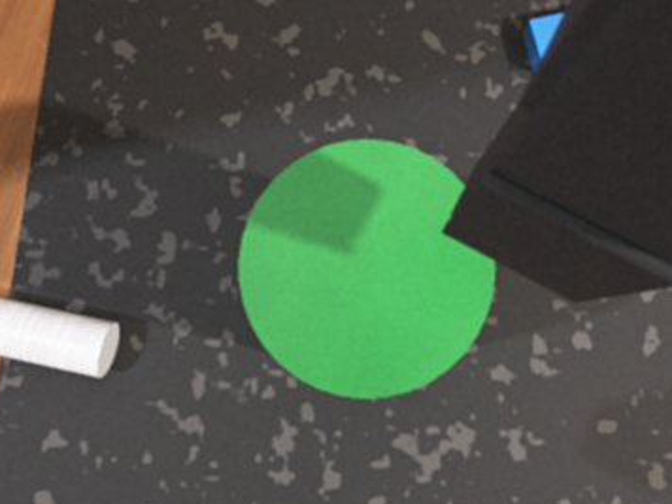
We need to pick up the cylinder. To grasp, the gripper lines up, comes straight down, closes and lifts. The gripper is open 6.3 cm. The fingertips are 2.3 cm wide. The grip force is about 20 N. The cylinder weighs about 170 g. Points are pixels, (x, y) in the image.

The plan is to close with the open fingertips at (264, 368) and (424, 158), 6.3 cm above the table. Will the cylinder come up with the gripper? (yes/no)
yes
